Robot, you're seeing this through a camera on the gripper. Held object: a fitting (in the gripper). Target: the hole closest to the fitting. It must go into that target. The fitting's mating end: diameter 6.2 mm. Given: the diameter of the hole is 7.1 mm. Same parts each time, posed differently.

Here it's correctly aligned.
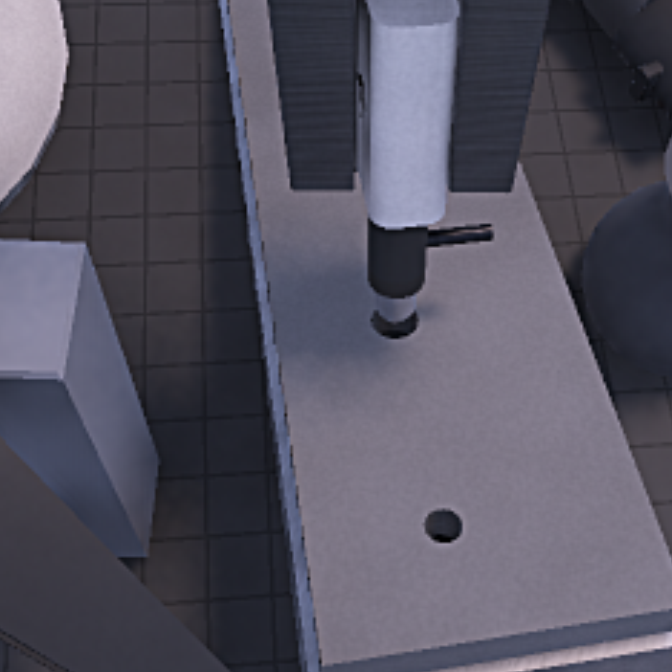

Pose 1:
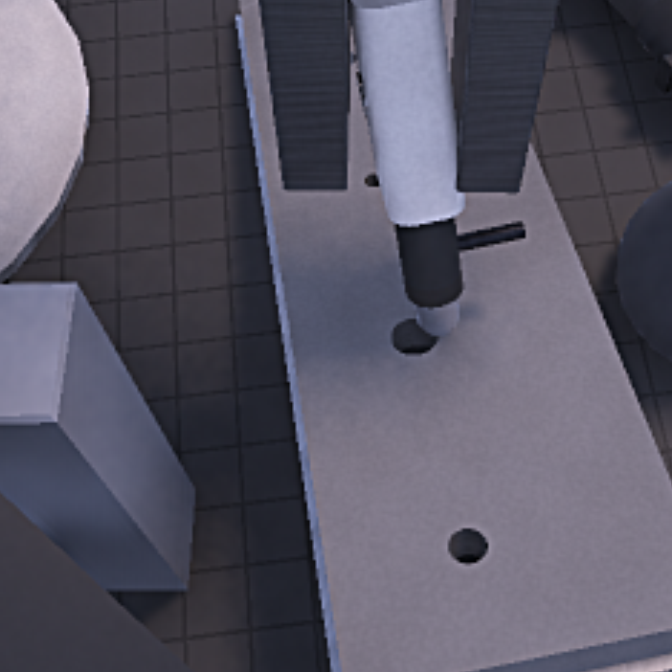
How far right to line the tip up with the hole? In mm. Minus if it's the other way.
-4

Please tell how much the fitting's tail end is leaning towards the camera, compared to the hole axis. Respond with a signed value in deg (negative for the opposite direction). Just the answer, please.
-6

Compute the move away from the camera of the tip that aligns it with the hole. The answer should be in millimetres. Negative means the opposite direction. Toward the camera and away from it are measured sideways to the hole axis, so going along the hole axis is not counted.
0
